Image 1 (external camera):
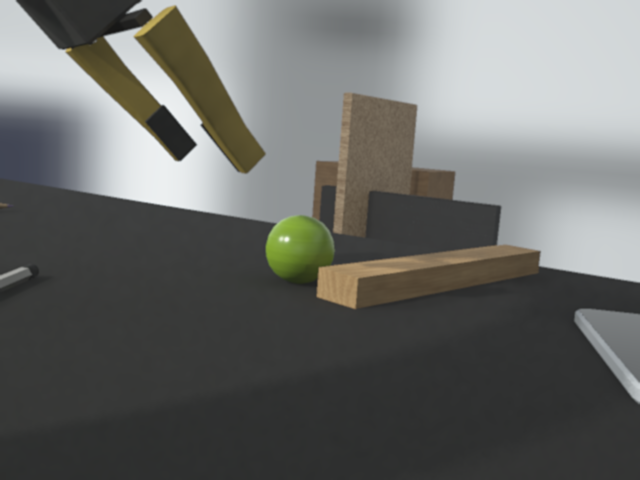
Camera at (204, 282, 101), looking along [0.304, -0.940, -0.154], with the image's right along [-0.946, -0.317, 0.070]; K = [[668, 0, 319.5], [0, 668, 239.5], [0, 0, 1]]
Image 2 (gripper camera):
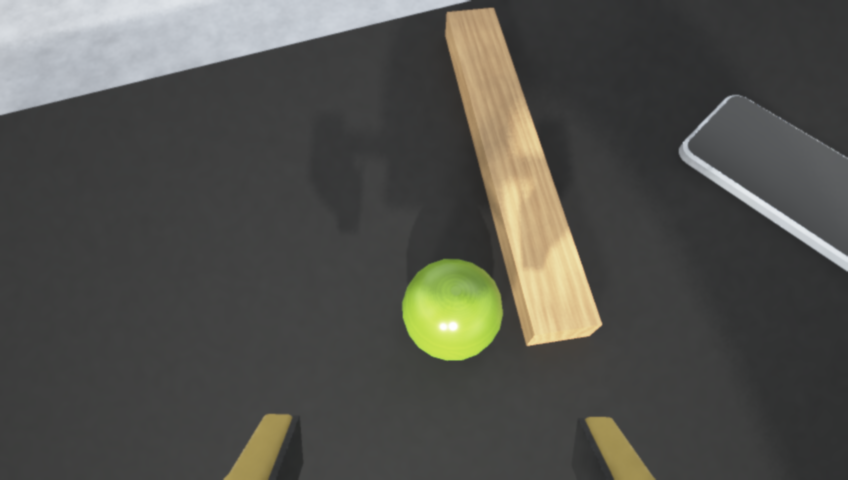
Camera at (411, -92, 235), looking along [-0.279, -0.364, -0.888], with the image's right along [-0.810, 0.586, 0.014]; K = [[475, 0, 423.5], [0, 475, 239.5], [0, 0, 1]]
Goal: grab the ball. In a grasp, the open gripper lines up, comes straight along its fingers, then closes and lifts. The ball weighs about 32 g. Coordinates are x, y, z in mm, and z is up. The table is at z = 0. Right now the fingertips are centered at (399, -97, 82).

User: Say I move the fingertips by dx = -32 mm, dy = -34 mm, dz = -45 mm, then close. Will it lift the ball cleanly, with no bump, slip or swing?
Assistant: No.

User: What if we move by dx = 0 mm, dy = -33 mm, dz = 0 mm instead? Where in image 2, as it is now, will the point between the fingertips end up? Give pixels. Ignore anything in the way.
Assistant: (378, 351)

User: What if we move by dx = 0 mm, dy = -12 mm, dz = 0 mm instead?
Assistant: (416, 405)

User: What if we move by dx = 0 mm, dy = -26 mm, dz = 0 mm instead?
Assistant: (389, 368)

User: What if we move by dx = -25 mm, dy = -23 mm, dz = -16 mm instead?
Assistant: (454, 343)

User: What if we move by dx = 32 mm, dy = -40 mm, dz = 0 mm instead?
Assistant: (279, 392)

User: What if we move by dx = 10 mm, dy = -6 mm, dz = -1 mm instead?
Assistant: (400, 444)
